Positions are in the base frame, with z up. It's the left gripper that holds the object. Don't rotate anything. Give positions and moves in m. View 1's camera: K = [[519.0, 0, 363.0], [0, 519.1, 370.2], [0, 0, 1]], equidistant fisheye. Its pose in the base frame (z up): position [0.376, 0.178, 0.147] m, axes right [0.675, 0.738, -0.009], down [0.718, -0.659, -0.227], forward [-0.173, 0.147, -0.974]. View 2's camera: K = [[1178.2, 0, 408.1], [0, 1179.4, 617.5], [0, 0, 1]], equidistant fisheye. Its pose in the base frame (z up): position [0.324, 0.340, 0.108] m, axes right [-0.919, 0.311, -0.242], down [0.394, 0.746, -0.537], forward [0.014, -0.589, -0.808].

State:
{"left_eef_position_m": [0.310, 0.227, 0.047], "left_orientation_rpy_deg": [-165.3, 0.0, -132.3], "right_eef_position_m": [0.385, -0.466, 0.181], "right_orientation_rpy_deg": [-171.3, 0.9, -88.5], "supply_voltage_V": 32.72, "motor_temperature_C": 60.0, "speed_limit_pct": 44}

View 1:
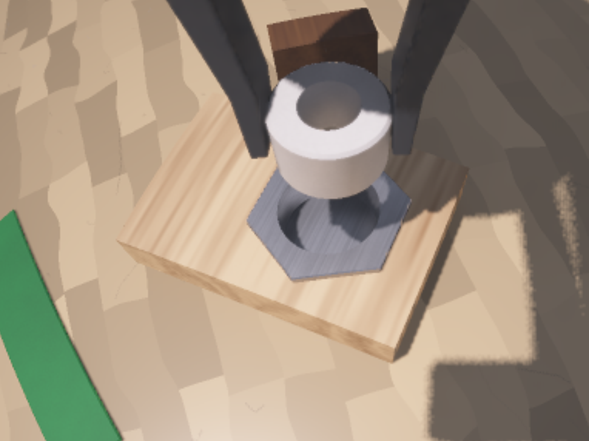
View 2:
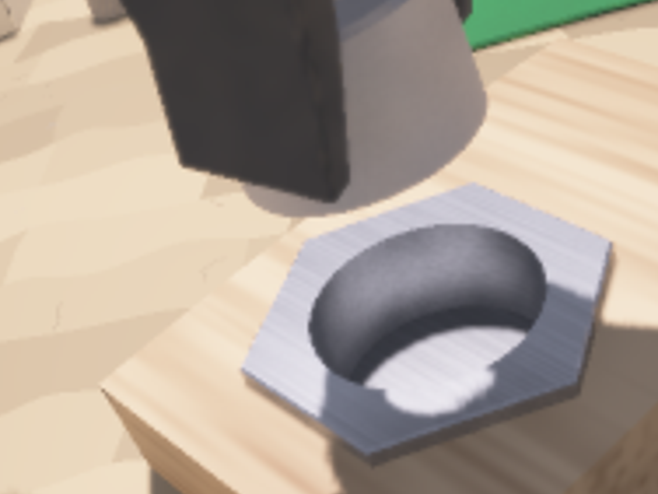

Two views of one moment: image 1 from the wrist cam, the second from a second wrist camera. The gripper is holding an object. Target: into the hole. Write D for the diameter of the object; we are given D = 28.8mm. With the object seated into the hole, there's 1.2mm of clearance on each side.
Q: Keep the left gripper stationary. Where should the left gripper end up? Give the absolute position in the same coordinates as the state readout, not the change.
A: [0.310, 0.227, 0.047]

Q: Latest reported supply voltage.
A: 32.72 V

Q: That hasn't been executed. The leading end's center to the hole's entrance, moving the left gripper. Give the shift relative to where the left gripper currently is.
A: [-0.001, -0.002, -0.028]
